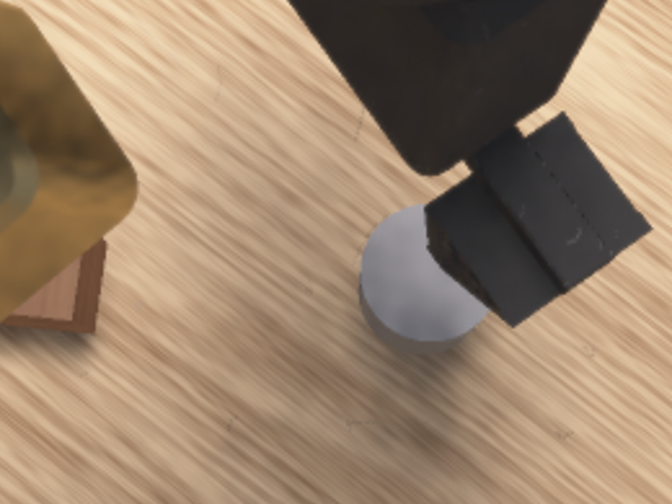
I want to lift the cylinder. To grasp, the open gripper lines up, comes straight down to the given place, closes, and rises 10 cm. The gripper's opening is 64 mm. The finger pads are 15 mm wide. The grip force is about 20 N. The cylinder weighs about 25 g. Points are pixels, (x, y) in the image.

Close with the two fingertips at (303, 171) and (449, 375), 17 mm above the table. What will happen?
It's held firmly, and lifts cleanly.
